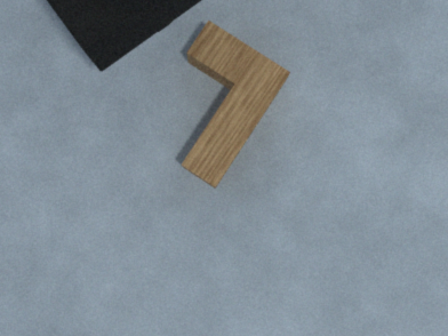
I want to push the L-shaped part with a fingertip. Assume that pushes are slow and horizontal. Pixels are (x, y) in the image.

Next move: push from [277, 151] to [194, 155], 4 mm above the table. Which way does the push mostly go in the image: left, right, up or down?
left

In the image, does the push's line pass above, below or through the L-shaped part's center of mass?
Below it

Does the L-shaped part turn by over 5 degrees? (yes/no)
yes
